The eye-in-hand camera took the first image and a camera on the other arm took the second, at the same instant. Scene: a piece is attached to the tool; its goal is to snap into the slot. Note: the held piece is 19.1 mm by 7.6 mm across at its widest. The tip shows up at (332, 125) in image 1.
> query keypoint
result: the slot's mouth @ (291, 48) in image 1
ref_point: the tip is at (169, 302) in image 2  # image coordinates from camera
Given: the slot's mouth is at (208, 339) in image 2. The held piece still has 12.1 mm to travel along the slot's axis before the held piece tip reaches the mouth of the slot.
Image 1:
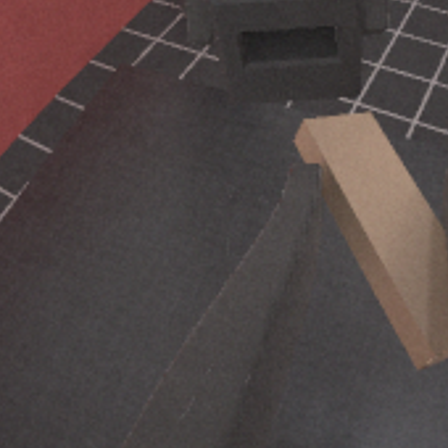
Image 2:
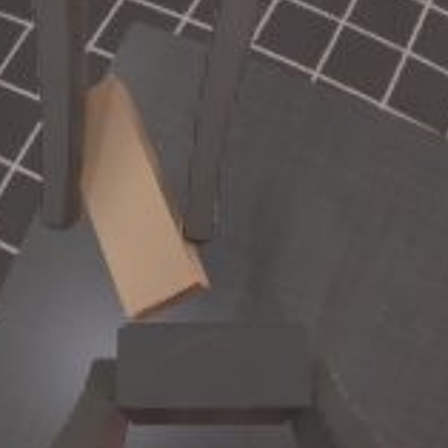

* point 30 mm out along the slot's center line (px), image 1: (294, 154)
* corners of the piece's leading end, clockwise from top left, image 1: (303, 118), (370, 111), (358, 131), (293, 139)
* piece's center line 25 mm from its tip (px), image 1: (379, 208)
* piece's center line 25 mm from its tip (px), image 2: (133, 211)
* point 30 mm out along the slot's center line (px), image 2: (206, 205)
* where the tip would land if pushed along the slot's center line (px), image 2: (168, 353)
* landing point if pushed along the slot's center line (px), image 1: (329, 87)
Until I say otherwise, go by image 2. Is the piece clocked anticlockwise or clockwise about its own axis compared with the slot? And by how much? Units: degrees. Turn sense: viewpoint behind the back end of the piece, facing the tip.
24 degrees clockwise
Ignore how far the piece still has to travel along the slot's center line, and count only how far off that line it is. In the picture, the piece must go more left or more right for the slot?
More right
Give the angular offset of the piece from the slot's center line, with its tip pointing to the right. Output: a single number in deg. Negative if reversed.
21
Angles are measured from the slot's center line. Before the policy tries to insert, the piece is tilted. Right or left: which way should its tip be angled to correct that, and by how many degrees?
Left, 21 degrees
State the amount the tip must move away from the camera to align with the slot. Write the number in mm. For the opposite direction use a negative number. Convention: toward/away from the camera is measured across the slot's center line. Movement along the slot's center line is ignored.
-15
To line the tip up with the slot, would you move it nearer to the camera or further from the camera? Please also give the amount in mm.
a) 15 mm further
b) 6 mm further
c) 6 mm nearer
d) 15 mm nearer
d
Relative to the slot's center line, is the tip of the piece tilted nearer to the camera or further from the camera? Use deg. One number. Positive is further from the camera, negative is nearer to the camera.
-1
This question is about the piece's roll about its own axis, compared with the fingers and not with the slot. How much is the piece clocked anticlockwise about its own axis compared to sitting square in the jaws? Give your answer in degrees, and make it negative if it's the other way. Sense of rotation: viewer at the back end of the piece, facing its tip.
-24
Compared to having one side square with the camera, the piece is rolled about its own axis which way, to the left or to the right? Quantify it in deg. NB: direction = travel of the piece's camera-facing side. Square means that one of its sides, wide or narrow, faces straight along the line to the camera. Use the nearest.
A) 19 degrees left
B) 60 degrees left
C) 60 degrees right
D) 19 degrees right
A
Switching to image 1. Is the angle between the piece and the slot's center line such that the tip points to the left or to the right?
left
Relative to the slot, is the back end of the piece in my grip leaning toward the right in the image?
Yes
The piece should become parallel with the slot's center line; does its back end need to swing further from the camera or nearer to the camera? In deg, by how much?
1 degree nearer
